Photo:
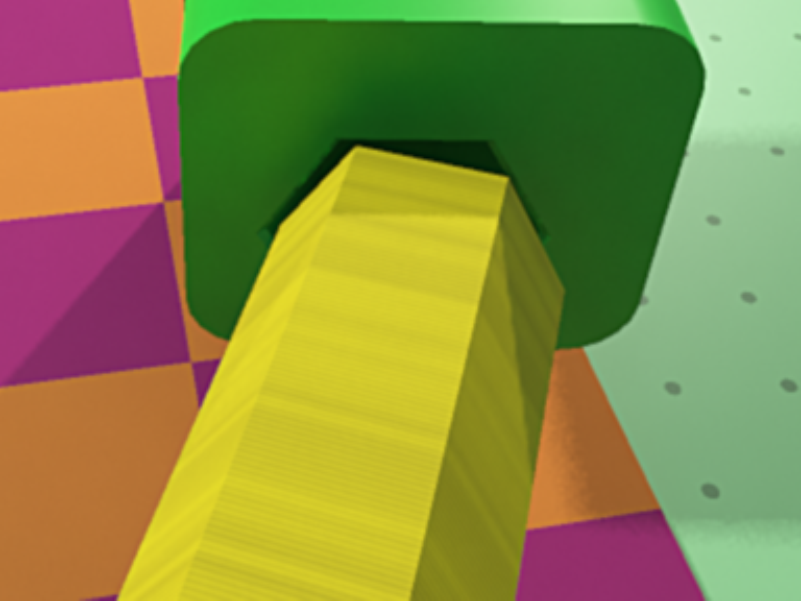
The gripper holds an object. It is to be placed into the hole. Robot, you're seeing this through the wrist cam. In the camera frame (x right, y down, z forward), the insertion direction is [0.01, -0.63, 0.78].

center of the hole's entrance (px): x=403, y=235
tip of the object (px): x=418, y=257
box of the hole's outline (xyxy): [273, 144, 535, 316]
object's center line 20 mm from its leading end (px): x=379, y=390
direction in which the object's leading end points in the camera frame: [0.30, -0.58, 0.76]
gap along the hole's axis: 10 mm
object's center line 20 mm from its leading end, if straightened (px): x=436, y=401
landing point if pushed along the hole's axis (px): x=410, y=195
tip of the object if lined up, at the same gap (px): x=410, y=298
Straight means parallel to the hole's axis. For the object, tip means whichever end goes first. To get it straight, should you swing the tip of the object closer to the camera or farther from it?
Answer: closer
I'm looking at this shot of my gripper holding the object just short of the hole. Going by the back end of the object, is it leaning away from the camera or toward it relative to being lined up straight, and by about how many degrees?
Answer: Toward the camera, 5°
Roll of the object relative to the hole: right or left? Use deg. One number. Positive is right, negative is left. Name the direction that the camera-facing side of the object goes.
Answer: 0
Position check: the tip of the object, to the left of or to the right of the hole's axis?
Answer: right
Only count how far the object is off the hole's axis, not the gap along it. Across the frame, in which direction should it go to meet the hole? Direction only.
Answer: left
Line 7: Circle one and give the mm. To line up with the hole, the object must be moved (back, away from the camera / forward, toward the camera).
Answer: Back, away from the camera, 7 mm
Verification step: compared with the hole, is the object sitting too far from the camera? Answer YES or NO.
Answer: NO
